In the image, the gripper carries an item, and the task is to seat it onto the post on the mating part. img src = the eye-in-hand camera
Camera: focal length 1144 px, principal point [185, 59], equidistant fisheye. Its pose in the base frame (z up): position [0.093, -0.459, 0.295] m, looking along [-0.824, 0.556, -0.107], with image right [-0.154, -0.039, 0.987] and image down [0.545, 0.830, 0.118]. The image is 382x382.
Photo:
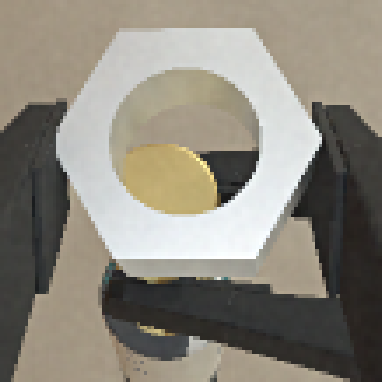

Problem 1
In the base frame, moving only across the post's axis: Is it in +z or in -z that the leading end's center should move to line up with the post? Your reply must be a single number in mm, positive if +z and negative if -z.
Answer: -4.3
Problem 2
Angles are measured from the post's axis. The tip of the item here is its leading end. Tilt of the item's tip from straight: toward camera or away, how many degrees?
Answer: Away, 4.8°
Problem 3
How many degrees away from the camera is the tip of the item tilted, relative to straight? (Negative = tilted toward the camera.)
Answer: 4.8°
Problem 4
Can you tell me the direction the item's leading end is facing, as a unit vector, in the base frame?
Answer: [-0.61, 0.79, 0.00]
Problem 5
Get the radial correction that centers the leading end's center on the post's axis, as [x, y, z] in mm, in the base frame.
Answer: [0.2, -0.1, -4.3]
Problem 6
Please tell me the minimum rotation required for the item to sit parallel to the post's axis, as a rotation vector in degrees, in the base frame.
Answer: [-2, -2, -5]
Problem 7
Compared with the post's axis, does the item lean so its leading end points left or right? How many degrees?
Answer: 3.9° right
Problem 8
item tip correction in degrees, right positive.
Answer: -3.9
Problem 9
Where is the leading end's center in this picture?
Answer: [192, 170]
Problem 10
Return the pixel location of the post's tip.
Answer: [158, 197]
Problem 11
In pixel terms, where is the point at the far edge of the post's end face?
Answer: [157, 145]
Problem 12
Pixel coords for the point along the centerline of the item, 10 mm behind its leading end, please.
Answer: [187, 149]
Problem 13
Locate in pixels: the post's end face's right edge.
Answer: [214, 196]
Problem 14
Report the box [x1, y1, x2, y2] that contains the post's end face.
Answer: [103, 145, 214, 251]
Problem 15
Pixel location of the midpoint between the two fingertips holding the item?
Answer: [188, 156]
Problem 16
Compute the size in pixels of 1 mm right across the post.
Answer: 7.7
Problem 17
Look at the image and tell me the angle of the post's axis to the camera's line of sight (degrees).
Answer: 17.0
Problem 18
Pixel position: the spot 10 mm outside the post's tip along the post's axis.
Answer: [157, 173]
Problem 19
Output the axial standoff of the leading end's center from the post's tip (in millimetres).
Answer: 13.1
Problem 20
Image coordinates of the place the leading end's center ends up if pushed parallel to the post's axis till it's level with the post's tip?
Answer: [191, 202]
